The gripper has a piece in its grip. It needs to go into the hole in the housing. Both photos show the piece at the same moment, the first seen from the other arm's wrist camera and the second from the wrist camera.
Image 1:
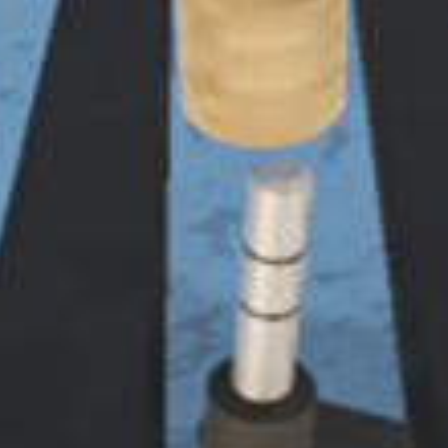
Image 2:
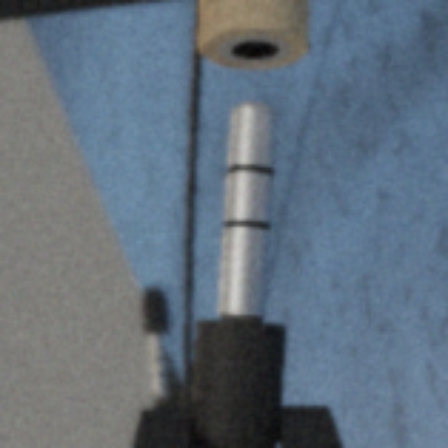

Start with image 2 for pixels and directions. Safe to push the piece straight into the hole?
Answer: No. Swing the piece's tail end 5° to the right and 5° toward the viewer, pivoting on its tip. Shift the piece 0.0017 m away from the viewer. Then slide it straight in.
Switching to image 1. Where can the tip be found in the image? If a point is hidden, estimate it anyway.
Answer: (281, 169)
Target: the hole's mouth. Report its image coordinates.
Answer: (263, 98)
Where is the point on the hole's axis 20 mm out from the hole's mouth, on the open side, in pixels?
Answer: (266, 248)
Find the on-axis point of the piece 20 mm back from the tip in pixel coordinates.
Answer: (268, 319)
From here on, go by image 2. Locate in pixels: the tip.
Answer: (255, 105)
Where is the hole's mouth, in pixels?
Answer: (254, 50)
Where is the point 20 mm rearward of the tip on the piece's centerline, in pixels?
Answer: (246, 249)
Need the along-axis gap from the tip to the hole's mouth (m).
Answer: 0.0091
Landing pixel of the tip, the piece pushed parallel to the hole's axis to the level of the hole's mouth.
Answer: (254, 45)
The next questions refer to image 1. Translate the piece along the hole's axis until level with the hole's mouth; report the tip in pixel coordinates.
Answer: (280, 97)
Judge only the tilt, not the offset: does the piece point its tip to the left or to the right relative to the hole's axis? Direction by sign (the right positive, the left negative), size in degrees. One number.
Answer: 5
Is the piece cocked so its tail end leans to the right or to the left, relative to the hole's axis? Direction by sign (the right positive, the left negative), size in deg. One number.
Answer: -5
